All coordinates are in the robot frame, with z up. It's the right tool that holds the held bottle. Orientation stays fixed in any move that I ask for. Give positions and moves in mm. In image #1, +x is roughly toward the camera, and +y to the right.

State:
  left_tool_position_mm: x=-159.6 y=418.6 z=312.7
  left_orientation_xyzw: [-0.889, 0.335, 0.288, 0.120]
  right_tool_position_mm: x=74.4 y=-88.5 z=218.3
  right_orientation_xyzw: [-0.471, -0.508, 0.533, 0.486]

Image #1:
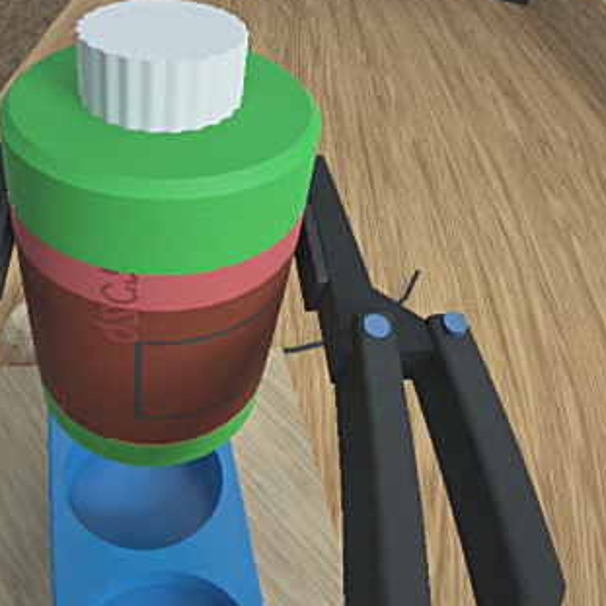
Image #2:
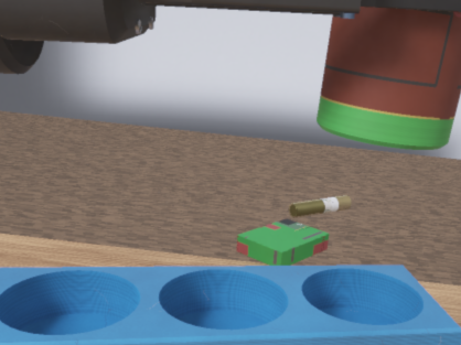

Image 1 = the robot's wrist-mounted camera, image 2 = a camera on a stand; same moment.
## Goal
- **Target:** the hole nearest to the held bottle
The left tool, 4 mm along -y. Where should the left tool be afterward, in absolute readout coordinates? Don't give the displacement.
x=-159.6 y=414.6 z=312.7
